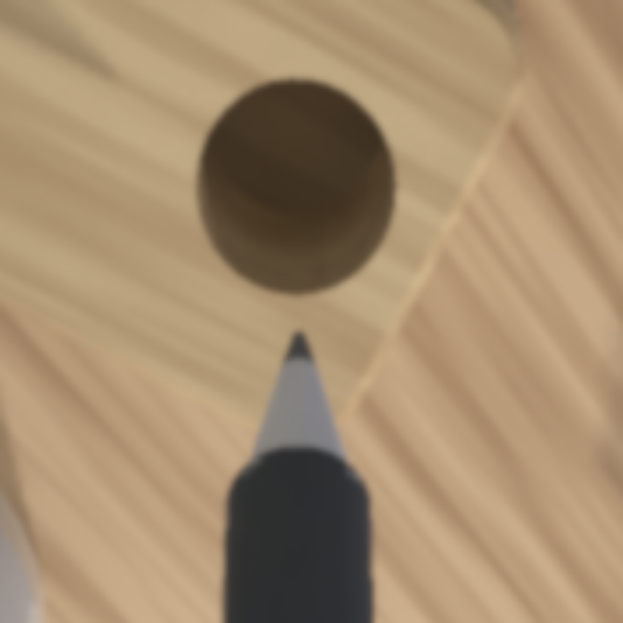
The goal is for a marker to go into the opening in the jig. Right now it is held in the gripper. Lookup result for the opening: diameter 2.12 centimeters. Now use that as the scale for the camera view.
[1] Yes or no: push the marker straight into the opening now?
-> No. Tilt the marker's rear end 11.9° to the near side, pivoting on its leading end. Shift the marker 6 mm to the near side. Then push it straight in.
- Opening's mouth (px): (296, 190)
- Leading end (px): (299, 336)
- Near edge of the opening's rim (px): (294, 77)
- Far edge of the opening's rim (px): (297, 295)
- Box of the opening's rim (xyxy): [195, 78, 395, 294]
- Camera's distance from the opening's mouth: 22.3 cm
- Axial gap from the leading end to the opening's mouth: 22 mm
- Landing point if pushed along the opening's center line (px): (298, 254)
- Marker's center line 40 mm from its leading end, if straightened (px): (301, 524)
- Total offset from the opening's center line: 6 mm
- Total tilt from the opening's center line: 11.9°
